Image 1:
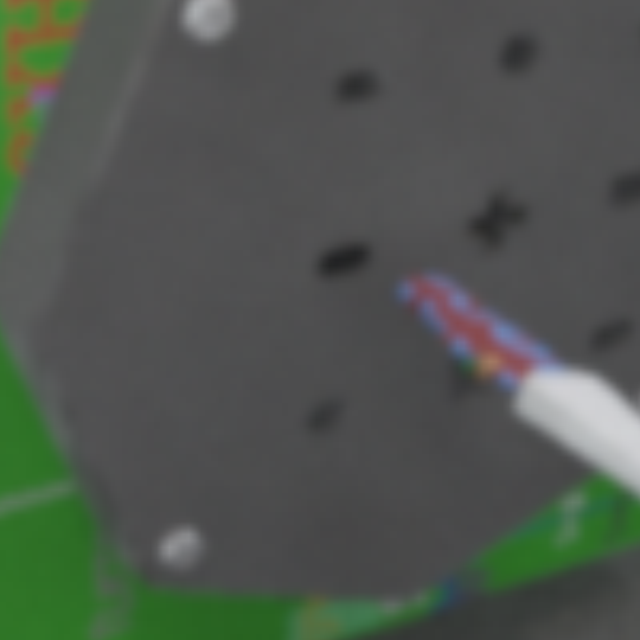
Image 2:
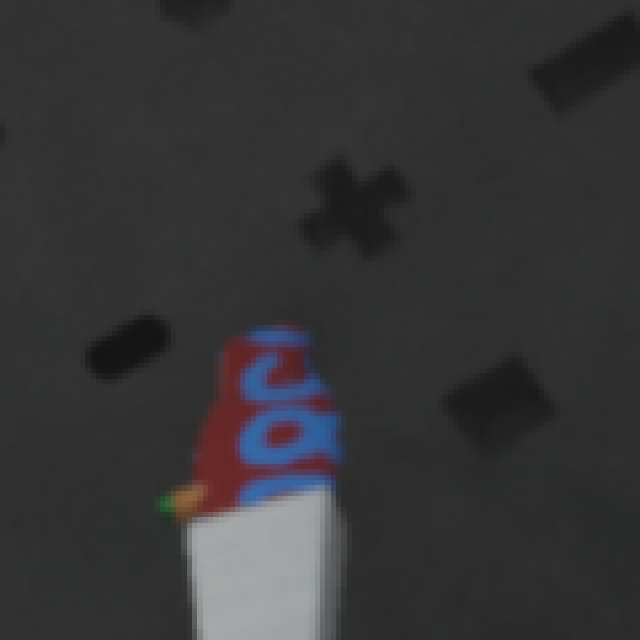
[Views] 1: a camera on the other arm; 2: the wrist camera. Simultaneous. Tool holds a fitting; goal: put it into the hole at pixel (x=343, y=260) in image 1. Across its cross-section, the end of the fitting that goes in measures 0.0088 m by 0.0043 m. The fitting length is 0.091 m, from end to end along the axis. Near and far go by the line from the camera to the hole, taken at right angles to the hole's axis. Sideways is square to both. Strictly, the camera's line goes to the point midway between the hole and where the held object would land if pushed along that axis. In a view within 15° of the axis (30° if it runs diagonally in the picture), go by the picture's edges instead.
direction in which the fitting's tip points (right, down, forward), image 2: [0.00, -0.37, 0.93]
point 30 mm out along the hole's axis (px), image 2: (105, 527)
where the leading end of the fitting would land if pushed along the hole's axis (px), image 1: (410, 281)

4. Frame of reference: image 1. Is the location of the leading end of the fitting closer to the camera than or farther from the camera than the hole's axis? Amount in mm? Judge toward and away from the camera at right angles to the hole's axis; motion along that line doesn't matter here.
13.1 mm farther
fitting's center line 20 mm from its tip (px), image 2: (266, 465)
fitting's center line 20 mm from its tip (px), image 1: (509, 357)
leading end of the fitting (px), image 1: (422, 290)
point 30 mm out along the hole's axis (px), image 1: (472, 363)

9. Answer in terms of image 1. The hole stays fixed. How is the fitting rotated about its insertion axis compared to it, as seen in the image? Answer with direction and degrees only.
clockwise 16 degrees

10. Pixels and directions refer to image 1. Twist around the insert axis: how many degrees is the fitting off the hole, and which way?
16°, clockwise
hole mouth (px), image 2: (128, 348)
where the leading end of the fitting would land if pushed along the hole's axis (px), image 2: (266, 333)
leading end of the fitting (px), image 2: (266, 349)
